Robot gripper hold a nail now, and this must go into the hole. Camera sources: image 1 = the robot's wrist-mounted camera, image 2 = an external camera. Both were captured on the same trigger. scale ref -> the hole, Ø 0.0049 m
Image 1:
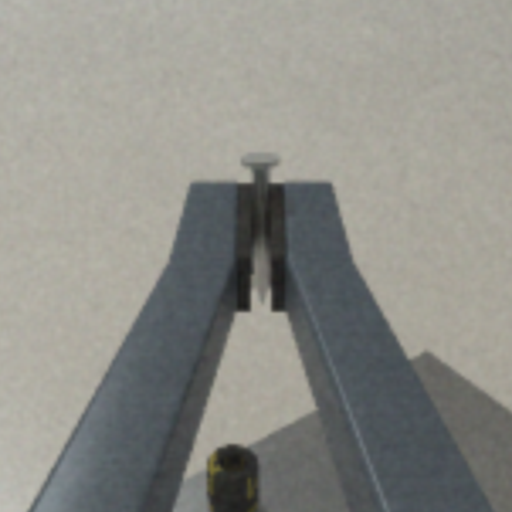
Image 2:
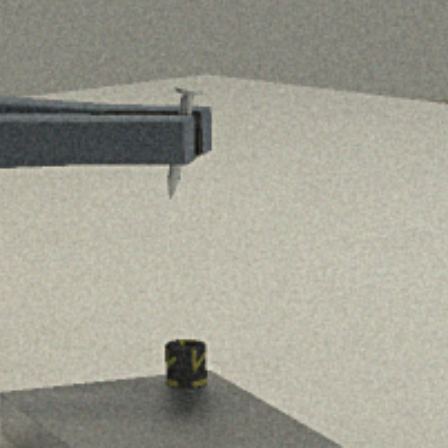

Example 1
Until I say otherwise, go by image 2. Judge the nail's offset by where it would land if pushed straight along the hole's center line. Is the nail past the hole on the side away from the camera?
No
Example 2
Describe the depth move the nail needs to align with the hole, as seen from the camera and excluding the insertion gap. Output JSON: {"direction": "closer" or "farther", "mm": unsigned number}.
{"direction": "farther", "mm": 5.0}
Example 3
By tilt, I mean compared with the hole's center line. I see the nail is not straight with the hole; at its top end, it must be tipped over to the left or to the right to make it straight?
It must be tipped to the left.
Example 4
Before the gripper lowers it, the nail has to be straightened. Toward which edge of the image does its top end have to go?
Left
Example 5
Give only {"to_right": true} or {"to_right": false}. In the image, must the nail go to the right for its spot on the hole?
{"to_right": true}
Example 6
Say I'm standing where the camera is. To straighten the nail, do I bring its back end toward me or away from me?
Away
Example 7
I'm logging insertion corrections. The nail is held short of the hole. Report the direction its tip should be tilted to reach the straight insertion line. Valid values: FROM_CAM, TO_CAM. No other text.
TO_CAM
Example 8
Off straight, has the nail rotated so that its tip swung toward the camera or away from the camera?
Away from the camera
